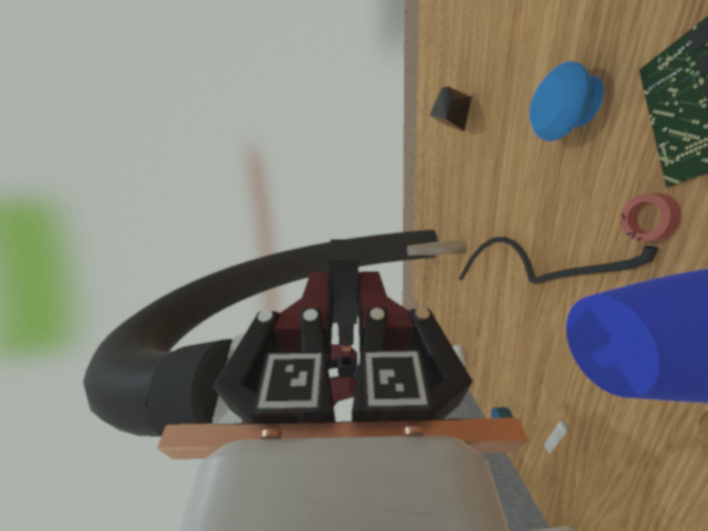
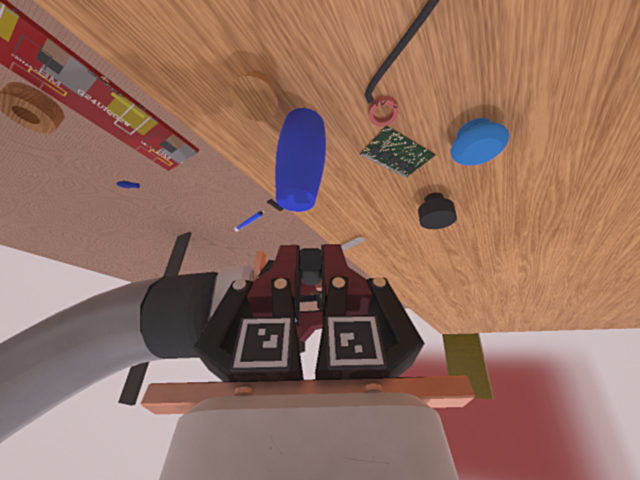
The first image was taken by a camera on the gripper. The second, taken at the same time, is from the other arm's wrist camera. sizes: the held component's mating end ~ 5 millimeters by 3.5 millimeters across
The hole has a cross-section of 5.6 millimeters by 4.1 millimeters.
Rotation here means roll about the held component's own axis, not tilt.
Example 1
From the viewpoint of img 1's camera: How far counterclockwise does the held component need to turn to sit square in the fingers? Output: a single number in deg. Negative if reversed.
2
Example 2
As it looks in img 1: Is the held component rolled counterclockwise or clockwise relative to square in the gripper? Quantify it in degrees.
Clockwise, 2°
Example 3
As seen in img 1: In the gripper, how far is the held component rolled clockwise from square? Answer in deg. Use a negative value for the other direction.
2
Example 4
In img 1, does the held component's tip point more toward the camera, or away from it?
Away
